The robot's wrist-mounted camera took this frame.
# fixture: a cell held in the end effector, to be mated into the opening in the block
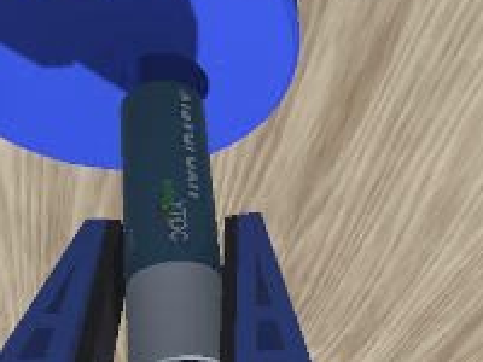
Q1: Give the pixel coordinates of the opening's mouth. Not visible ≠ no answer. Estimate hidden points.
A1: (165, 84)

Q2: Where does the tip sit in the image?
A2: (162, 108)

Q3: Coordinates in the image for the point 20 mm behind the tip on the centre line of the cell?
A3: (168, 203)

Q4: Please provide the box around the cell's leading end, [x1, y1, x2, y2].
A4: [120, 79, 204, 136]

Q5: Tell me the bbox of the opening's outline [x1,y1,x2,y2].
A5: [122, 52, 209, 114]

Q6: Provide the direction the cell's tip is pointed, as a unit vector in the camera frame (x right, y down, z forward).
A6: [-0.12, -0.83, 0.54]

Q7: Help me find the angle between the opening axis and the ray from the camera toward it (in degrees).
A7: 45.9

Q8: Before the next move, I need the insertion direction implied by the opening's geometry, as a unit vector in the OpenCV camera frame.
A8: [-0.03, -0.83, 0.55]

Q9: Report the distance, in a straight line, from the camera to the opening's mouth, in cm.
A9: 14.3 cm

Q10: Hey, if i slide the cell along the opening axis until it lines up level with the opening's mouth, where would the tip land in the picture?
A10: (164, 78)

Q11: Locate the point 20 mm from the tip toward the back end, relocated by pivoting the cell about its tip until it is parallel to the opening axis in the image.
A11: (156, 203)

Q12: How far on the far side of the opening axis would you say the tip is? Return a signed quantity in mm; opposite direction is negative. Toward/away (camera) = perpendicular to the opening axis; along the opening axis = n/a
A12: -2

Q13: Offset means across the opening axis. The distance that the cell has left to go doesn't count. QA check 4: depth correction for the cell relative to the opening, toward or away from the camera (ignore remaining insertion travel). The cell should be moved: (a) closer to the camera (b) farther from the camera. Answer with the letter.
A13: b

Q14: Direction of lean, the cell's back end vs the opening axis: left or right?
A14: Right

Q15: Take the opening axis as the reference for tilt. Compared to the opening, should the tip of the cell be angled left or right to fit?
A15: Right.

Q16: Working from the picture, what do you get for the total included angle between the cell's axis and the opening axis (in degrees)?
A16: 5.4
